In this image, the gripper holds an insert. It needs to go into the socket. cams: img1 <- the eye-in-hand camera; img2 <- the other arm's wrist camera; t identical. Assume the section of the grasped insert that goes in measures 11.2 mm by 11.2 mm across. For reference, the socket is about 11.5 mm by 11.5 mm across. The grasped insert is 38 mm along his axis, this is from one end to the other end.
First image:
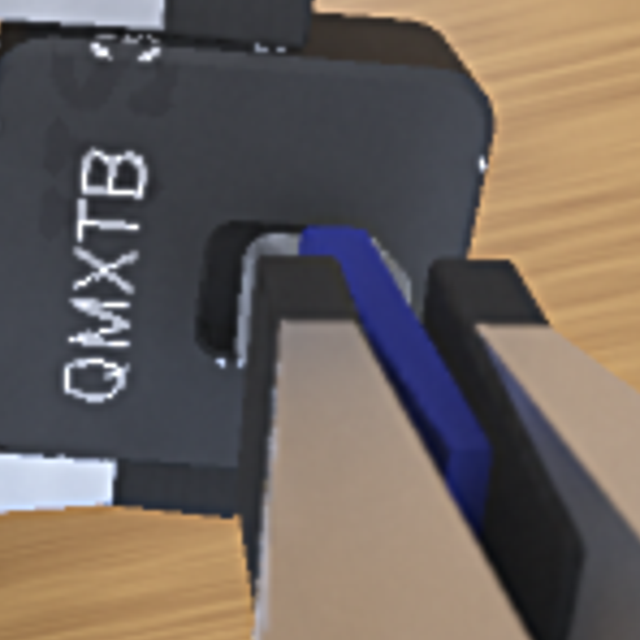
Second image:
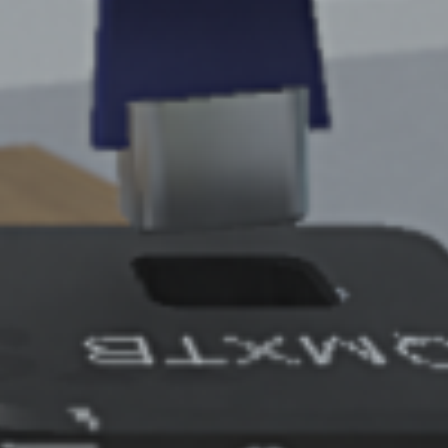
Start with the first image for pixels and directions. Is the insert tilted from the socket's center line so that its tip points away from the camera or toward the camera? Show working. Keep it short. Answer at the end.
Tip at [306, 300]
30 mm back along its center line: [420, 452]
If it were straight, that would be at [363, 489]
The difference has a component of 18.7 px toward the camera
At about 13.32 px/mm, that's 18.7 / 13.32 = 1.4 mm
Its rear end leans asin(1.4 / 30) = 3° that way, so its tip points away from the camera
So: Away

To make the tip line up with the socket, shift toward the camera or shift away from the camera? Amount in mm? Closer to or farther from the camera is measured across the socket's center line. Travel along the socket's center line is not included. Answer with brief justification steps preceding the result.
The first image: tip at [306, 300], socket at [274, 294]
The second image: tip at [211, 217], socket at [232, 280]
Let g be the gap along the axis, d the offset away from the first image's camera, and s the offset to the right in the first image
s ≈ 2.4 mm
In the first image it looks 1.1 mm out along the axis: 0.42 g + 0.91 d - 0.02 s = 1.1
In the second image it looks 4.1 mm out along the axis: 0.96 g + 0.16 d + 0.23 s = 4.1
Solving: g = 3.8 mm, d = -0.5 mm
So: Away, 0.5 mm

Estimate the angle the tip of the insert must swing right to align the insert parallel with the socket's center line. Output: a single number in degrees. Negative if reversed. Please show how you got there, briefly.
Tip at [306, 300]
30 mm back along its center line: [420, 452]
If it were straight, that would be at [363, 489]
The difference has a component of 64.8 px right
At about 15.83 px/mm, that's 64.8 / 15.83 = 4.1 mm
Its rear end leans asin(4.1 / 30) = 8° that way, so its tip points left
So: 8
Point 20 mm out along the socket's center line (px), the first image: [303, 406]
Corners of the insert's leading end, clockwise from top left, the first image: [248, 235], [379, 238], [362, 362], [235, 361]
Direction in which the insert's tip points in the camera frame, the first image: [-0.11, -0.40, 0.91]
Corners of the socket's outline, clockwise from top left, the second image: [134, 256], [299, 256], [340, 306], [158, 306]
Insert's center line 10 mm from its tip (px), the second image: [205, 66]
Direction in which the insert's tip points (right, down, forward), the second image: [0.09, 0.96, 0.28]
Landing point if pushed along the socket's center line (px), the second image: [207, 271]
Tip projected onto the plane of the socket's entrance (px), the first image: [301, 281]
